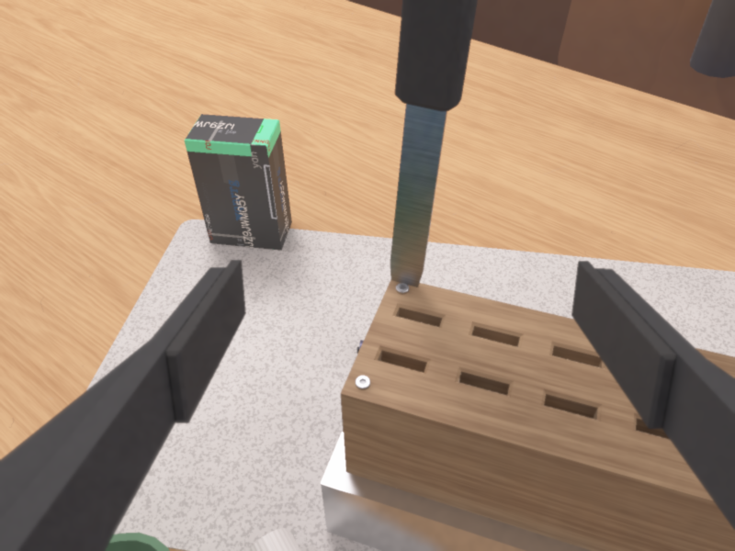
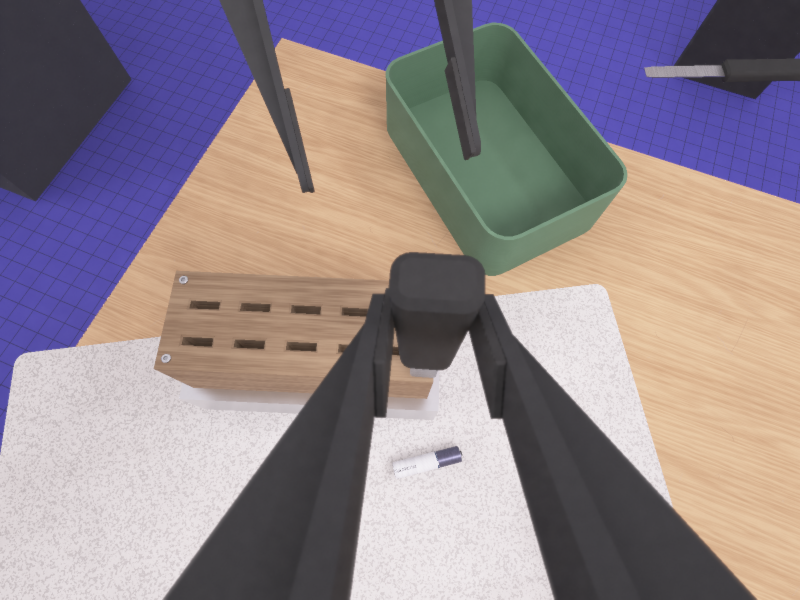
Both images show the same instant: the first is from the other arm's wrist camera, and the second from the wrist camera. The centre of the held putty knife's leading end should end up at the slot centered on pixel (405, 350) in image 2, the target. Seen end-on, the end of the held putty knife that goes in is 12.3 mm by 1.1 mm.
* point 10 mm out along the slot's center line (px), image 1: (420, 295)
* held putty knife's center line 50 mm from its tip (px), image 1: (419, 162)

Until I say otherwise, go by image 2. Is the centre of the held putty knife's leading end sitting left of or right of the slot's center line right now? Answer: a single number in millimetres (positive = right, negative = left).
8.5

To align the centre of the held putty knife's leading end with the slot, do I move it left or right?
left
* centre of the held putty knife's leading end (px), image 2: (422, 376)
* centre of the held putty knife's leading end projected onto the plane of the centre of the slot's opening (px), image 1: (404, 283)
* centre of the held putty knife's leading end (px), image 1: (404, 283)
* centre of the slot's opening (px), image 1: (419, 315)

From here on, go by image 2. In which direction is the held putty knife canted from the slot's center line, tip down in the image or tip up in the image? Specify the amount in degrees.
up, 5°
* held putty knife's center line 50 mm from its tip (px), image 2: (425, 361)

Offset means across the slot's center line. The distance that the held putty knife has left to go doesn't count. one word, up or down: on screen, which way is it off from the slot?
down

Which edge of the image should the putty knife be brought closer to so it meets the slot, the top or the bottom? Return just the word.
top

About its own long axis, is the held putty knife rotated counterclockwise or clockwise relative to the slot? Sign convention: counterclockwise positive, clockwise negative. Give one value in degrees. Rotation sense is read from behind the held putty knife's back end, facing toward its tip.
-2

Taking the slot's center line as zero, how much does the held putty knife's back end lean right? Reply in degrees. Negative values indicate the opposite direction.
-2

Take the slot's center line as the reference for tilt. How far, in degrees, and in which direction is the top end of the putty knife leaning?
2° to the left

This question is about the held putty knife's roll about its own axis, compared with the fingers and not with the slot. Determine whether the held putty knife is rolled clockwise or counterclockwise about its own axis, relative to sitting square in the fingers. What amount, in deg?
clockwise, 4°
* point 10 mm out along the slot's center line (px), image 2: (406, 345)
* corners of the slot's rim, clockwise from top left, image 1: (399, 305), (442, 316), (439, 325), (395, 314)
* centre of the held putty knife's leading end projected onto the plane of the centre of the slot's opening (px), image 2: (422, 376)
